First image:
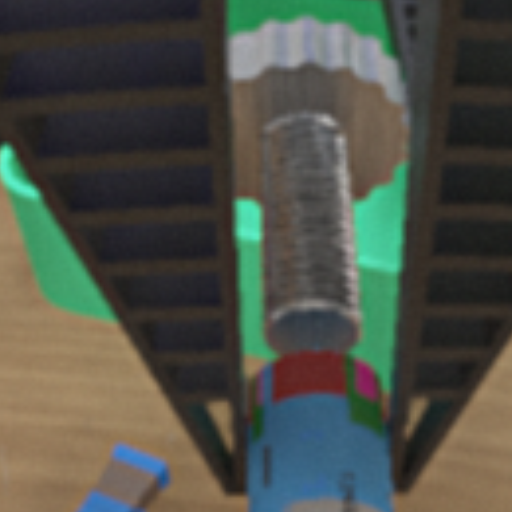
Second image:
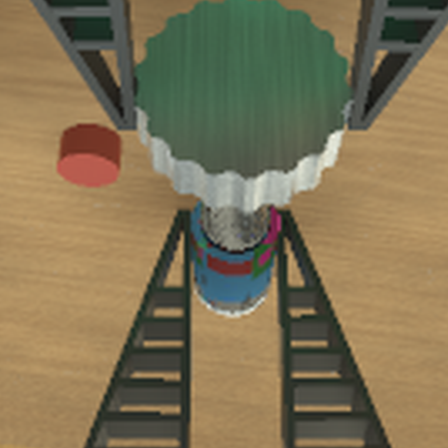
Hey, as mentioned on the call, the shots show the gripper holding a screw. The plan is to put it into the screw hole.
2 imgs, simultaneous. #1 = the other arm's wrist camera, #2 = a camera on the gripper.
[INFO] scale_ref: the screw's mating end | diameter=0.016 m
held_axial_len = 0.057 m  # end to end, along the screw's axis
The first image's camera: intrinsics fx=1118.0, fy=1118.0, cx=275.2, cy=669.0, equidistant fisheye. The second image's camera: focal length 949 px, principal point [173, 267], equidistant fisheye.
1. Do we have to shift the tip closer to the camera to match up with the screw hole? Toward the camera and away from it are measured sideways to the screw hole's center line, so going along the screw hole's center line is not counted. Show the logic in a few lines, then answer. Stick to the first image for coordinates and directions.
The first image: tip at [312, 336], screw hole at [315, 389]
The second image: tip at [235, 218], screw hole at [235, 221]
Let g be the gap along the axis, d the offset away from the first image's camera, and s the offset to the right in the first image
s ≈ 0.0 mm
In the first image it looks 8.3 mm out along the axis: 0.8 g - 0.59 d = 8.3
In the second image it looks 0.6 mm out along the axis: 0.45 g + 0.89 d + 0.01 s = 0.6
Solving: g = 7.9 mm, d = -3.3 mm
So: No
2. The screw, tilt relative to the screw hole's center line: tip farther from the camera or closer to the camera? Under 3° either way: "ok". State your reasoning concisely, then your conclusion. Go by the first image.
Tip at [312, 336]
50 mm back along its center line: [302, 122]
If it were straight, that would be at [301, 129]
The difference has a component of 7.4 px closer to the camera
At about 4.09 px/mm, that's 7.4 / 4.09 = 1.8 mm
Its back end leans asin(1.8 / 50) = 2° that way, so its tip points farther from the camera
So: ok
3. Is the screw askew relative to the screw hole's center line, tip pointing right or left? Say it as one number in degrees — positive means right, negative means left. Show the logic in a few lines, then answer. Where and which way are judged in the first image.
Tip at [312, 336]
50 mm back along its center line: [302, 122]
If it were straight, that would be at [301, 129]
The difference has a component of 1.2 px right
At about 5.55 px/mm, that's 1.2 / 5.55 = 0.2 mm
Its back end leans asin(0.2 / 50) = 0° that way
So: 0
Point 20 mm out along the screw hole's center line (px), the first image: [310, 292]
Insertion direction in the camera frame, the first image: [0.02, 0.93, -0.38]
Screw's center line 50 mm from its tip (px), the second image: [242, 102]
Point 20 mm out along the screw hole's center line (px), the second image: [237, 180]
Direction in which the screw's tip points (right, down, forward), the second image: [0.03, 0.37, 0.93]
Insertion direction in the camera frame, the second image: [0.04, 0.41, 0.91]
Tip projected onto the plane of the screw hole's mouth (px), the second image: [234, 234]
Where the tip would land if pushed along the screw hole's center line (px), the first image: [314, 376]
